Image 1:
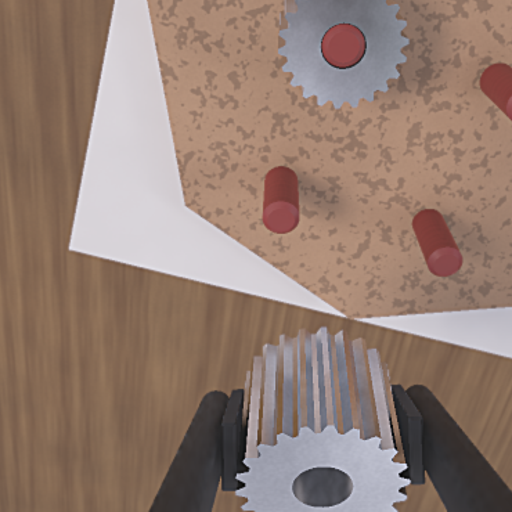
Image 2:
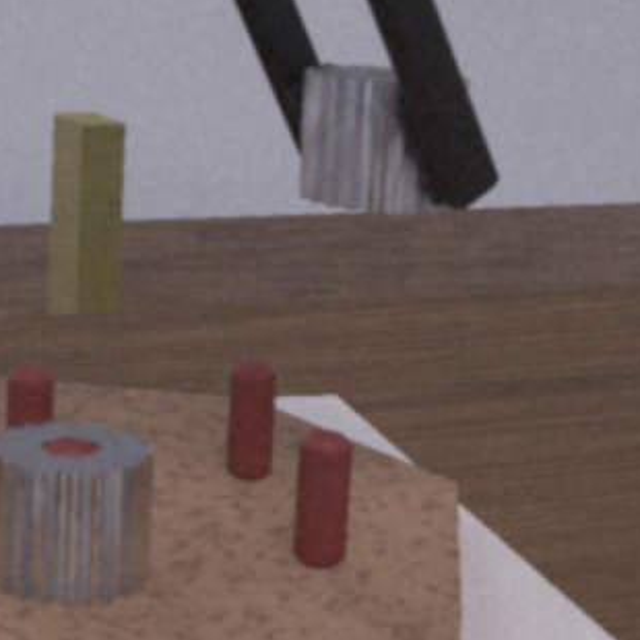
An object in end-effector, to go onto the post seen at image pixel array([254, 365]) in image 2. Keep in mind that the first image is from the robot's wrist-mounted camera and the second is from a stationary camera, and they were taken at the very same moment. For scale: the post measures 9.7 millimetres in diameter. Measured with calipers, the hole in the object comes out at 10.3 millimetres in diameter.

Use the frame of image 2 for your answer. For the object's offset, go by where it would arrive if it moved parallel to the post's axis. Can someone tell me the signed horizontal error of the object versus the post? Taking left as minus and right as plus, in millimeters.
+22.1 mm
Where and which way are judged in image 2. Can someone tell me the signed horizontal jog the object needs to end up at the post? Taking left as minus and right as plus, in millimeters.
-22.1 mm
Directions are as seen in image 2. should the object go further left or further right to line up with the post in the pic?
further left
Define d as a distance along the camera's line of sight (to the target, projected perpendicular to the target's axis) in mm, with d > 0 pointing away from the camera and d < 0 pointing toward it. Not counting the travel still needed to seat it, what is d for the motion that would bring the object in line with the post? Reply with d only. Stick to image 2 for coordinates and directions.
29.4
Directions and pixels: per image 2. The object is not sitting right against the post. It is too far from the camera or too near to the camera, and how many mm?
Too near to the camera, by 29.4 mm.
